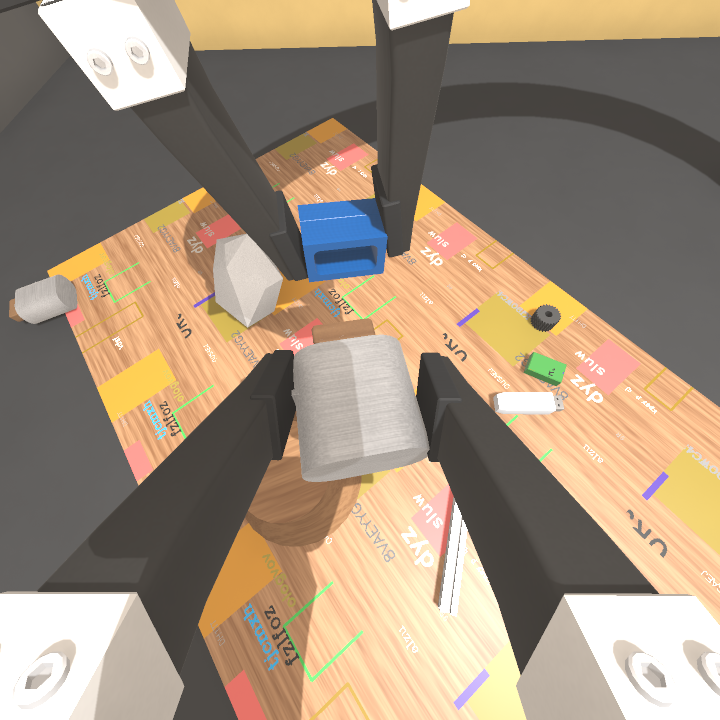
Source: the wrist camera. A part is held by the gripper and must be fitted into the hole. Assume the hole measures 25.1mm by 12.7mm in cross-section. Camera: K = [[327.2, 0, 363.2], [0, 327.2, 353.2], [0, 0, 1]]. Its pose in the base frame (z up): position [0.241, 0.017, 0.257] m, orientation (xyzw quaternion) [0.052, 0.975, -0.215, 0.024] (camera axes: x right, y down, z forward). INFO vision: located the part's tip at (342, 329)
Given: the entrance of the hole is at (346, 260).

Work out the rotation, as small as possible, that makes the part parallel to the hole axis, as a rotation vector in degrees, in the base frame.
[-1, 0, 0]
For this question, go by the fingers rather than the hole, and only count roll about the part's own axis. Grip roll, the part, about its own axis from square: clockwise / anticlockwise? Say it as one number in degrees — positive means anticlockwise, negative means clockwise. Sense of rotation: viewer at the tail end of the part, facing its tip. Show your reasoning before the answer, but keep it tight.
Across its tip, its midline runs from (313, 333) to (369, 325)
Square in the fingers, that would run from (313, 333) to (369, 325)
So it's rolled about 0°
Final answer: 0
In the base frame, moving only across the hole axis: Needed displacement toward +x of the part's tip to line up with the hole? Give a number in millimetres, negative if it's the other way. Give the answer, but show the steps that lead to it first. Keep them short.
Move to the right ≈ 6.7 mm, along [-1.00, -0.10, -0.01]
Move further from the camera ≈ -5.5 mm, along [0.00, 0.07, -1.00]
x: 6.7 × -1.0 + -5.5 × 0.0 = -6.7 mm
Final answer: -6.7
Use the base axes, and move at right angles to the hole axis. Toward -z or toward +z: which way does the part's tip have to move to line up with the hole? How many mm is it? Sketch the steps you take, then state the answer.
Move to the right ≈ 6.7 mm, along [-1.00, -0.10, -0.01]
Move further from the camera ≈ -5.5 mm, along [0.00, 0.07, -1.00]
z: 6.7 × -0.01 + -5.5 × -1.0 = 5.4 mm
Final answer: +z, 5.4 mm
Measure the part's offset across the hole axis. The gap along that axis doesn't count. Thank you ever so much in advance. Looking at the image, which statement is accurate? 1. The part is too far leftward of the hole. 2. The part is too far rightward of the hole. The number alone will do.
1
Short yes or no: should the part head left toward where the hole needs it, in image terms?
No
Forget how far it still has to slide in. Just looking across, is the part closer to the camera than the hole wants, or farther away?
farther away
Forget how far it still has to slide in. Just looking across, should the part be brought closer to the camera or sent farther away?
closer
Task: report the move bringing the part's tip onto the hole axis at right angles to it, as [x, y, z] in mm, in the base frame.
[-6.7, -1.1, 5.4]
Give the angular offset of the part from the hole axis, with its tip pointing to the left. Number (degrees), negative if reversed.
0
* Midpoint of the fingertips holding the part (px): (357, 379)
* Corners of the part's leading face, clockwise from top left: (312, 325), (370, 317), (369, 332), (315, 340)
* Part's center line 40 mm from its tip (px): (361, 433)
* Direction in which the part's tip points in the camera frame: [-0.19, -0.84, 0.51]
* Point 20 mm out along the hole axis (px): (354, 299)
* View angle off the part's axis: 54°
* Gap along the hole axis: 28.1 mm
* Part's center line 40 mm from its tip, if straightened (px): (361, 434)
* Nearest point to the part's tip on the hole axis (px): (358, 317)
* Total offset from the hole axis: 8.7 mm
